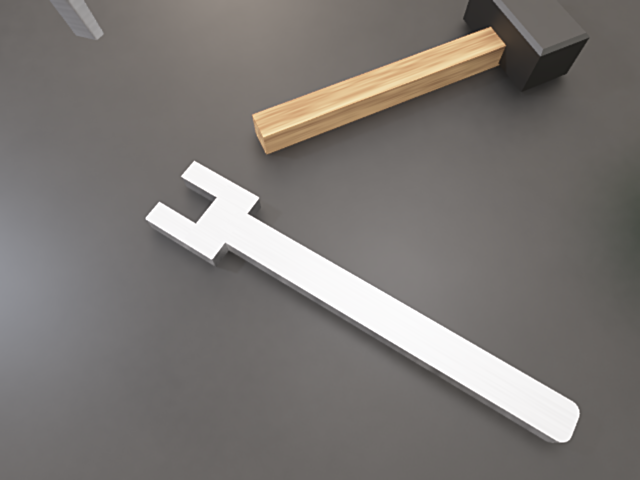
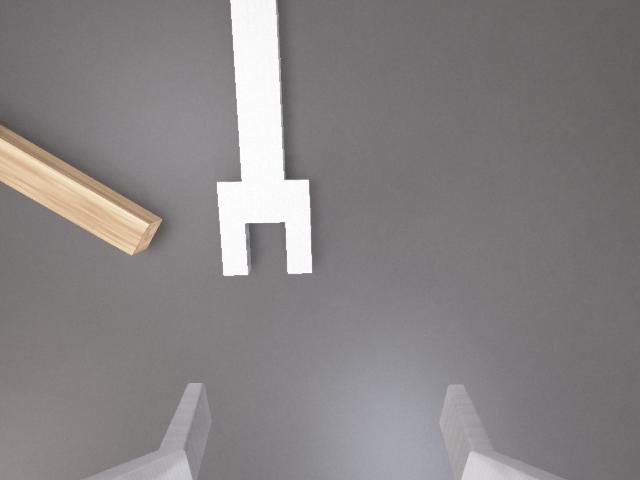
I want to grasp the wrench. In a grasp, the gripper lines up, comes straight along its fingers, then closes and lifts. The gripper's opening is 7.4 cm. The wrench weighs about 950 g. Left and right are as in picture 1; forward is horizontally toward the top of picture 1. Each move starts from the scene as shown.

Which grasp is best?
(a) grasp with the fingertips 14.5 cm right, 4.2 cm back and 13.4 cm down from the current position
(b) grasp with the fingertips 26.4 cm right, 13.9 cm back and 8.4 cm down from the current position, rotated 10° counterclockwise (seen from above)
(a)
